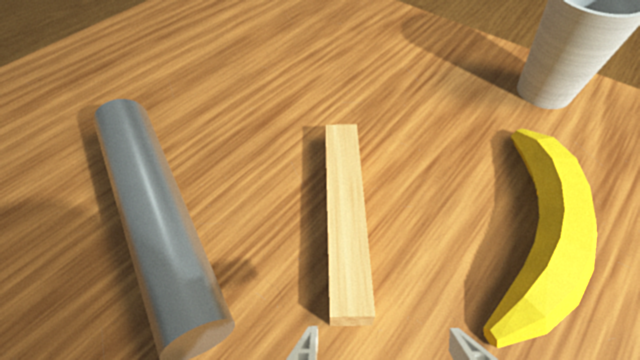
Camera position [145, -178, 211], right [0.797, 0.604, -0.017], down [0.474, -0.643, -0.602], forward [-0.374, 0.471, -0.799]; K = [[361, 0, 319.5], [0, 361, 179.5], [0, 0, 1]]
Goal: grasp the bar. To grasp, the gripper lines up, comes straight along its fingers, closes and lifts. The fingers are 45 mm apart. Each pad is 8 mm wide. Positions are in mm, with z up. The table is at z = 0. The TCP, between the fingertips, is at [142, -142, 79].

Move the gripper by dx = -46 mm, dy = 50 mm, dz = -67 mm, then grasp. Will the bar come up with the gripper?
Yes.

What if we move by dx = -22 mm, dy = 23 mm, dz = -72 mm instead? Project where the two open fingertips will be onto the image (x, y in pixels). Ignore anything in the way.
[315, 310] and [396, 310]

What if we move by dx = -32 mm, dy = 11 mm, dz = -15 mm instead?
[275, 276] and [381, 276]

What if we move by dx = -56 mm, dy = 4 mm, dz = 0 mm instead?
[213, 241] and [323, 242]

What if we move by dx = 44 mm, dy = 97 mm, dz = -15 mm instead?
[522, 227] and [621, 227]

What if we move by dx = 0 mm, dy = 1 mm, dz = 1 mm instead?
[319, 333] and [451, 335]

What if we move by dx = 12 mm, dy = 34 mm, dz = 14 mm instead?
[403, 263] and [535, 264]
